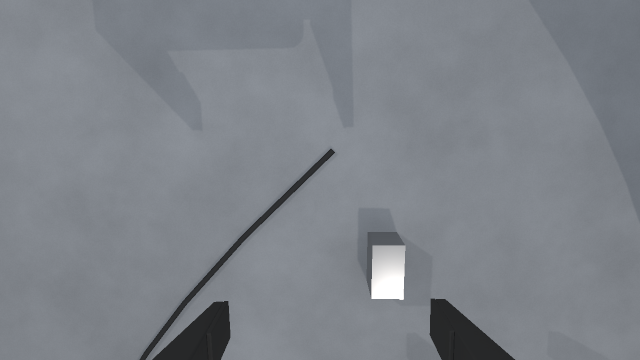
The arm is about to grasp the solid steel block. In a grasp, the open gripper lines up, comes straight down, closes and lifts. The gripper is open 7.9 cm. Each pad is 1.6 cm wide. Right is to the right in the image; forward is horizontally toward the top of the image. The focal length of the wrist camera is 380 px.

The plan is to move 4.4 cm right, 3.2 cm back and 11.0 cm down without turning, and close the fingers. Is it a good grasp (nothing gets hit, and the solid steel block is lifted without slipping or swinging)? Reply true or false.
true
